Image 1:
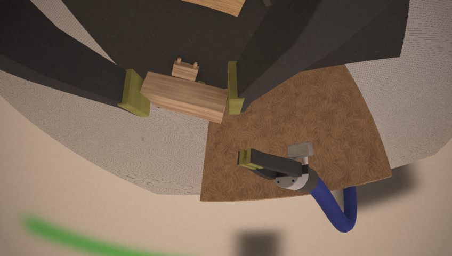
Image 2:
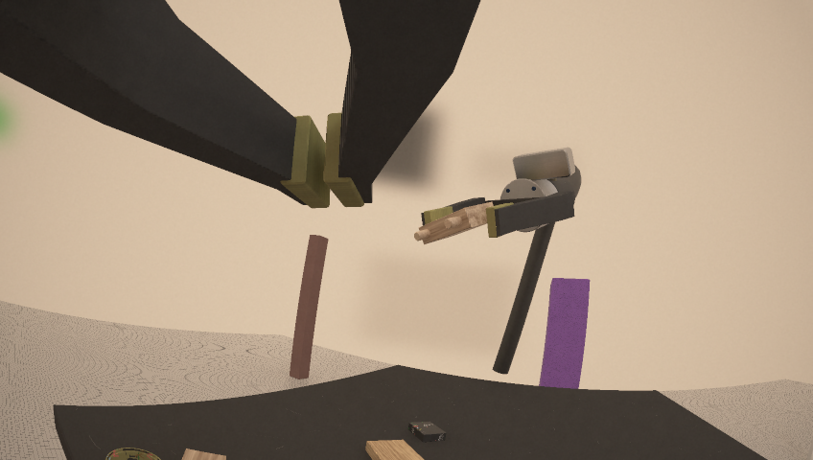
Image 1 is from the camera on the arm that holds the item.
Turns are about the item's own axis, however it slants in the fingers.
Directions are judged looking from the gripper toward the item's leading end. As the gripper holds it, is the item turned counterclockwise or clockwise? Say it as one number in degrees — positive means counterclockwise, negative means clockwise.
-16
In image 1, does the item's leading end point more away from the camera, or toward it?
away
